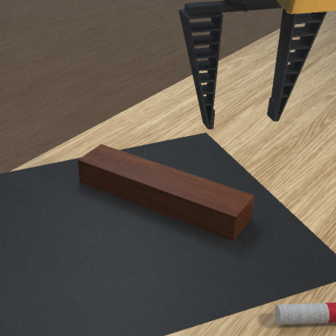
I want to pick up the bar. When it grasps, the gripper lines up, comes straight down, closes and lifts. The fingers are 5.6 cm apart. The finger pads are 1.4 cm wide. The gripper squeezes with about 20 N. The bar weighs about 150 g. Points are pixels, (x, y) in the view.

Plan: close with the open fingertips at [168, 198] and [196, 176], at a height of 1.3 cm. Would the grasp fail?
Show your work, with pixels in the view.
Way in: a finger hits the bar at [173, 187].
Answer: Yes.
